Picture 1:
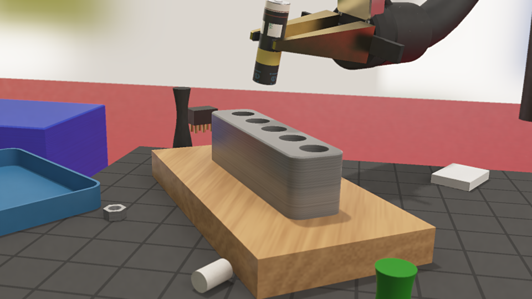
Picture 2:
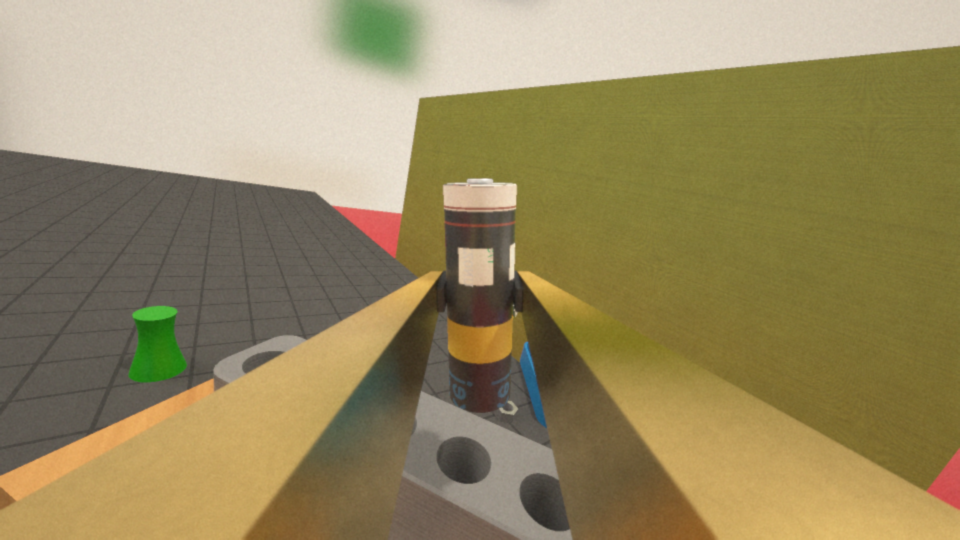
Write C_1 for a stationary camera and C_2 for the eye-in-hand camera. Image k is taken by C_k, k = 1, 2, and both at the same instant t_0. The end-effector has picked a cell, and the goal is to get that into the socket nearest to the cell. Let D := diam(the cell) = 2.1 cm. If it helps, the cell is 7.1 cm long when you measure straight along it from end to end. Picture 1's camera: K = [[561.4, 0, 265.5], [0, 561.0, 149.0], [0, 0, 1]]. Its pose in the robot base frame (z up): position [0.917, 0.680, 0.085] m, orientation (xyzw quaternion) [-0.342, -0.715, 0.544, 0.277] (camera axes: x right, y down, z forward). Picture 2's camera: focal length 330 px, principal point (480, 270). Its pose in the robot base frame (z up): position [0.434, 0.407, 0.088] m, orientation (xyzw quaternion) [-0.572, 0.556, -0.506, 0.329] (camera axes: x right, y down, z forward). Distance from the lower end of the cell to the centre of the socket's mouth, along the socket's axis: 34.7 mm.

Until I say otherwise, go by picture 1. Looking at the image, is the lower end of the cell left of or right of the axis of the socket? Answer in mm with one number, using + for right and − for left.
5.0
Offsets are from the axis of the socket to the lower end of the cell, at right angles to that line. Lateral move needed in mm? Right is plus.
-5.0 mm
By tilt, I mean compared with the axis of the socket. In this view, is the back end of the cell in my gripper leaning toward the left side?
No
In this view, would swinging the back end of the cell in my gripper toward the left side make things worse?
No
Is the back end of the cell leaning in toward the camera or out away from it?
toward
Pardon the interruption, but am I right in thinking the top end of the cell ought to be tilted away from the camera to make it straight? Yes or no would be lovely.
Yes
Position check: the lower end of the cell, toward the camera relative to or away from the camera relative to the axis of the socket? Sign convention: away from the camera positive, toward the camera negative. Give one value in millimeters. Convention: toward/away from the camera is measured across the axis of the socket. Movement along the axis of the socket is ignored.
3.2
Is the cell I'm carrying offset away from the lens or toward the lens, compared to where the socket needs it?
It's offset away from the lens.
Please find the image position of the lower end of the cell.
(264, 81)
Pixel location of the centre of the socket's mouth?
(257, 120)
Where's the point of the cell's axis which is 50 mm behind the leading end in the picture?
(274, 25)
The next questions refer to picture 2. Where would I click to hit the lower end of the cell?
(480, 393)
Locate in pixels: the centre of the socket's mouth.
(464, 458)
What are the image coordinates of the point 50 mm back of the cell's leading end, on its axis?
(480, 251)
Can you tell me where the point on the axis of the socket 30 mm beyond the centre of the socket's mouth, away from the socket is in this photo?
(480, 394)
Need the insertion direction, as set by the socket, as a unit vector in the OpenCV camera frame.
[-0.21, 0.94, 0.27]
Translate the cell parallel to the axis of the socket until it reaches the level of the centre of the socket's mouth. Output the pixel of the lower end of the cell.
(460, 470)
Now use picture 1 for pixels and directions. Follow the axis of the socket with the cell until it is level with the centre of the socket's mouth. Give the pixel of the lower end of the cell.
(263, 120)
